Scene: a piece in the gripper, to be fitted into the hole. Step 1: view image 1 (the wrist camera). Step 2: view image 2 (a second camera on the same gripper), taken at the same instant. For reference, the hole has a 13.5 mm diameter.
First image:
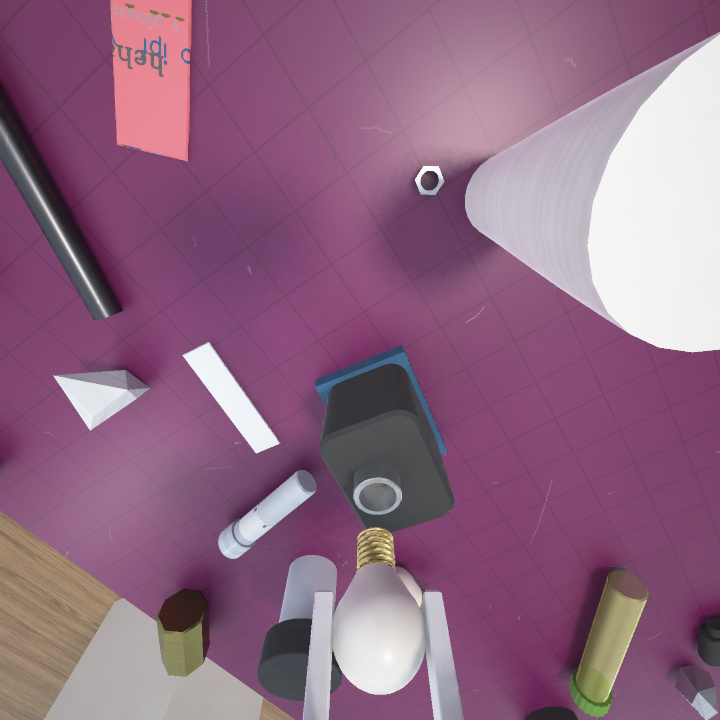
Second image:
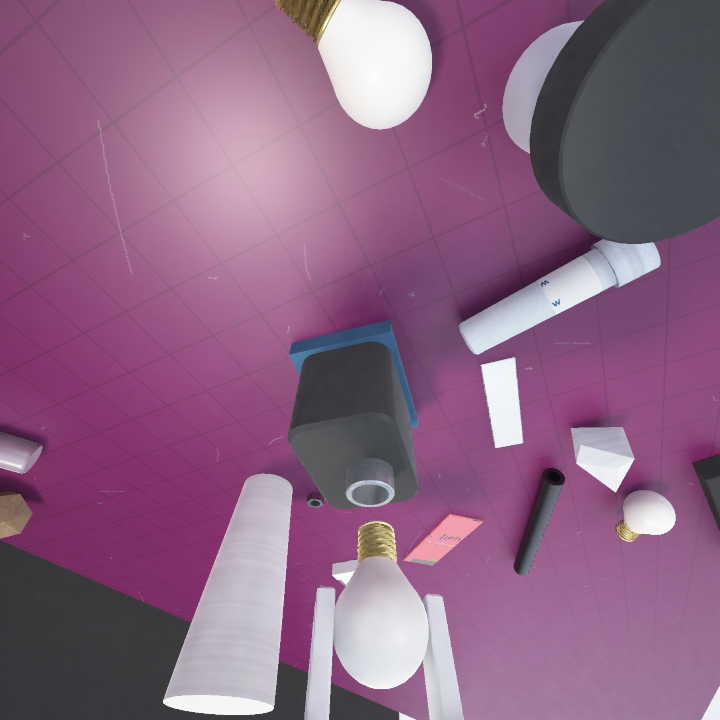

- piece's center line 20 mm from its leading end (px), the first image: (377, 603)
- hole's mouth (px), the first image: (377, 497)
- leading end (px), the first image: (375, 537)
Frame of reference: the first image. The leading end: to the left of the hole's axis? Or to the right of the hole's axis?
left
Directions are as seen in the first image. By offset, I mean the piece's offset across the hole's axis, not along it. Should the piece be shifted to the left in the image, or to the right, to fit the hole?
It should be shifted to the right.
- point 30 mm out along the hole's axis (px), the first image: (382, 576)
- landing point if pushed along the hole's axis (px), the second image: (375, 490)
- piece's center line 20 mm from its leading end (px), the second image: (378, 597)
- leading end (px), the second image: (376, 530)
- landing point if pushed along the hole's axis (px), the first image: (373, 504)
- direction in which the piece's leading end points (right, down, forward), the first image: [0.00, -0.53, 0.85]
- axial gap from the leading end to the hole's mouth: 14.3 mm
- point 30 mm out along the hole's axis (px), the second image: (370, 588)
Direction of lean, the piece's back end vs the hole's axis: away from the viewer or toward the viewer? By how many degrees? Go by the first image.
7.7° away
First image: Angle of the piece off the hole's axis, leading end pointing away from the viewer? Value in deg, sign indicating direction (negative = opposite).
-7.7
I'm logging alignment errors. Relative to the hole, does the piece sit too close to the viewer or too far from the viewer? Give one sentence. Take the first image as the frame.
It sits too far from the viewer.
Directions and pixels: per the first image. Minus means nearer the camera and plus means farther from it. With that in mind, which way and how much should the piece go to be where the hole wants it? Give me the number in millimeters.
-3.0 mm
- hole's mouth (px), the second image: (370, 495)
